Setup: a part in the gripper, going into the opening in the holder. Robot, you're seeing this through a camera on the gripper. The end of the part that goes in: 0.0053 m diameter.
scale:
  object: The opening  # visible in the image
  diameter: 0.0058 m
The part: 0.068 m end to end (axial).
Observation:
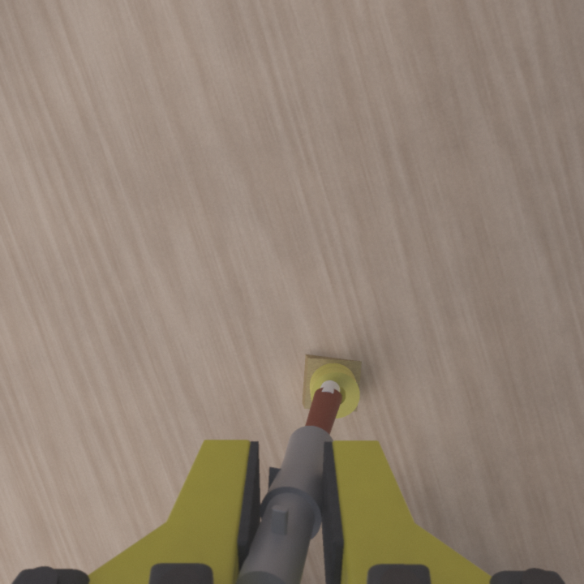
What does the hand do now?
Tilt the part's tail end 11 deg to the right and 3 deg further from the camera, pivoting on its leading end. Move the part 1.0 mm to the right and 2.3 mm further from the camera. Then push it straight in.

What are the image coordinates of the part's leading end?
(330, 389)

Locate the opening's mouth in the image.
(335, 395)

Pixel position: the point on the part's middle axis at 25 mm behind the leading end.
(316, 432)

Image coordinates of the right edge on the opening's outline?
(345, 393)

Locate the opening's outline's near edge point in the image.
(333, 385)

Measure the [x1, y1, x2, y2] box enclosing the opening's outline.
[324, 385, 346, 405]

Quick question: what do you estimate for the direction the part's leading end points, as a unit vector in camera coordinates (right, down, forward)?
[0.19, -0.15, 0.97]

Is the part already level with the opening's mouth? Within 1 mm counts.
Yes

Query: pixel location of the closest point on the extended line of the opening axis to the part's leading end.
(335, 396)

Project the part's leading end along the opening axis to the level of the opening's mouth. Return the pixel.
(330, 388)

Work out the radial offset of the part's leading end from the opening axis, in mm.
2.5
